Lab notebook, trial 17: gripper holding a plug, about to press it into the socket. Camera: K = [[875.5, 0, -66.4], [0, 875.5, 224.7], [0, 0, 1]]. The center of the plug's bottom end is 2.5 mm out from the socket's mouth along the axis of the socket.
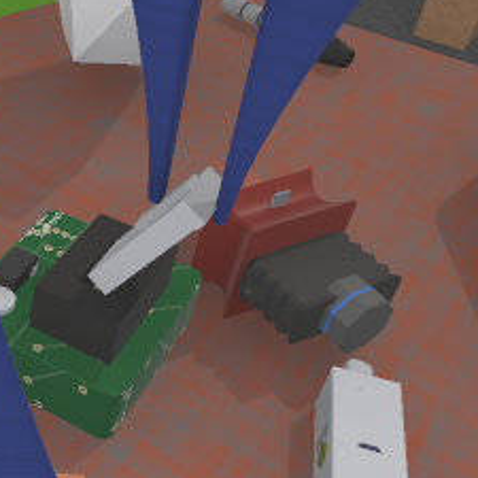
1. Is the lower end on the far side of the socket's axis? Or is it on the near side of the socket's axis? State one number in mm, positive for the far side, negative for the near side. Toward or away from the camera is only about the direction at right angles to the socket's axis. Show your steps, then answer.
Lower end at x=110, y=268, socket at x=109, y=264
Gap along the axis ≈ 2.5 mm
Pushed straight in, it lands at x=108, y=277
Its miss has a component of 12.9 px to the near side
Scale that way ≈ 3.26 px/mm
Offset = 12.9 / 3.26 = 4.0 mm
=> -4.0
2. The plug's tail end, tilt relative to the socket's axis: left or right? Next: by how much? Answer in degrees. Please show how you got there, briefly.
Lower end at x=110, y=268
20 mm back along its center line: x=184, y=211
If it were straight, that would be at x=127, y=185
The difference has a component of 61.8 px right
At about 5.7 px/mm, that's 61.8 / 5.7 = 10.8 mm
Its tail end leans asin(10.8 / 20) = 33° that way, so its lower end points left
=> 33° right
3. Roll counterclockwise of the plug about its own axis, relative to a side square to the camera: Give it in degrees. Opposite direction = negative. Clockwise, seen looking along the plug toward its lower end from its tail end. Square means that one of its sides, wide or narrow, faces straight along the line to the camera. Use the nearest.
7
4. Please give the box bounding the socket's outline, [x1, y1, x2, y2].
[78, 239, 138, 292]
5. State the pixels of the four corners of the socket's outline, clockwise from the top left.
x=114, y=239, x=138, y=249, x=103, y=292, x=78, y=280
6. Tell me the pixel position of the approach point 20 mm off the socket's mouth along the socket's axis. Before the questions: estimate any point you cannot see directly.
x=126, y=183
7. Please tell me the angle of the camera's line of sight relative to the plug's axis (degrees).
57
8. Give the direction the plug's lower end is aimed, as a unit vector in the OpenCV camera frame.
[-0.55, 0.54, 0.64]
